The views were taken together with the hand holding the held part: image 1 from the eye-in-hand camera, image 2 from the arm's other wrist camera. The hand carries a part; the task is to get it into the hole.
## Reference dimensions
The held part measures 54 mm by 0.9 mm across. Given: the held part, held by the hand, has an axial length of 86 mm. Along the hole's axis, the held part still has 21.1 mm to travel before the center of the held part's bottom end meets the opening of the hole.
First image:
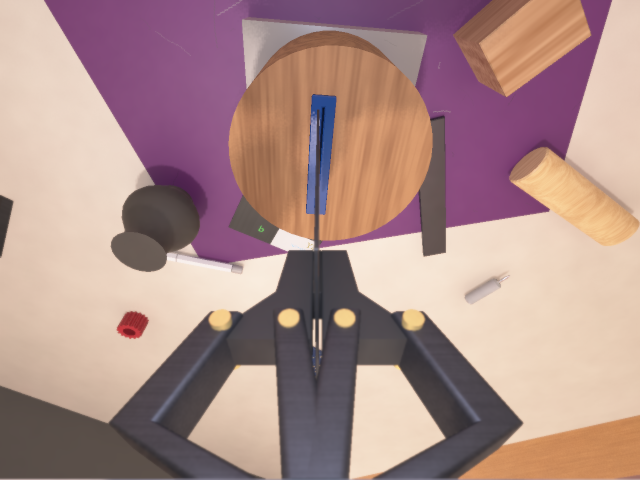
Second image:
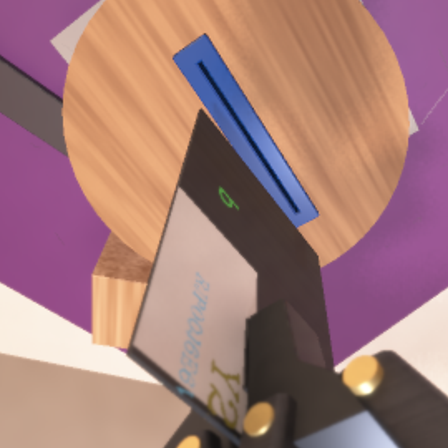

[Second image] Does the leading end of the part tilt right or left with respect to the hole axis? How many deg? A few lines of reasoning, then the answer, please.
Leading end at (264, 189)
50 mm back along its center line: (263, 305)
If it were straight, that would be at (263, 305)
The difference has a component of 0.0 px right
At about 5.05 px/mm, that's 0.0 / 5.05 = 0.0 mm
Its rear end leans asin(0.0 / 50) = 0° that way
So: 0 deg

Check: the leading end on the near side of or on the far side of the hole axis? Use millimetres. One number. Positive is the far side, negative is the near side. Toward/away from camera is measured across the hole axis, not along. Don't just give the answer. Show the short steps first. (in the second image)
The second image: leading end at (264, 189), hole at (253, 144)
The first image: leading end at (318, 171), hole at (319, 162)
Let g be the gap along the axis, d the offset away from the second image's camera, and s the offset to the right in the second image
s ≈ 3.6 mm
In the second image it looks 11.5 mm out along the axis: 0.38 g + 0.93 d - 0.03 s = 11.5
In the first image it looks 4.0 mm out along the axis: 0.42 g - 0.72 d - 0.55 s = 4.0
Solving: g = 21.0 mm, d = 3.9 mm
So: 3.9

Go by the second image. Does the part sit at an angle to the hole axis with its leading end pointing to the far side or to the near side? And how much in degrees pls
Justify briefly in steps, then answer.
If it were straight, the part would be seen about 27° from end-on
It's seen about 27° from end-on
Its rear end leans 27 - 27 = 0°
So: 0 deg

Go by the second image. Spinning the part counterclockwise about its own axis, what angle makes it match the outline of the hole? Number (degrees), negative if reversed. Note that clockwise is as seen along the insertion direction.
-4

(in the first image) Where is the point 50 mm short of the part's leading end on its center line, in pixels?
(317, 241)

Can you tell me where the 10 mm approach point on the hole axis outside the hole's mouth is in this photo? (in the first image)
(319, 171)

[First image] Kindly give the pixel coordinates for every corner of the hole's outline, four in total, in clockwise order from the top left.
(321, 109), (324, 110), (317, 205), (315, 205)

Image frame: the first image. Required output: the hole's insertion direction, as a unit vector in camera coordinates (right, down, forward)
[0.00, -0.62, 0.78]

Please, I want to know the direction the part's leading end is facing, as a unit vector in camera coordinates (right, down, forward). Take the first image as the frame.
[0.00, -0.62, 0.78]

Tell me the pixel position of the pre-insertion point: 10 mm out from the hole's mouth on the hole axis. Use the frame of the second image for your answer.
(252, 158)

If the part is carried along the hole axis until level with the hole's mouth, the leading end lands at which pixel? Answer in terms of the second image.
(264, 157)

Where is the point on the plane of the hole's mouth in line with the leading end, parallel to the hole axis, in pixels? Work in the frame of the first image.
(318, 152)

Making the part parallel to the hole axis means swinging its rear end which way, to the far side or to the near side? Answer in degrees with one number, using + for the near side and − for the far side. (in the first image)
0

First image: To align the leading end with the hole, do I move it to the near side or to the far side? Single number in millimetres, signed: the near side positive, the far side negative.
-5.3

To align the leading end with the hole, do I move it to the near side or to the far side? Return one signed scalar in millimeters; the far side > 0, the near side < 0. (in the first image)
5.3
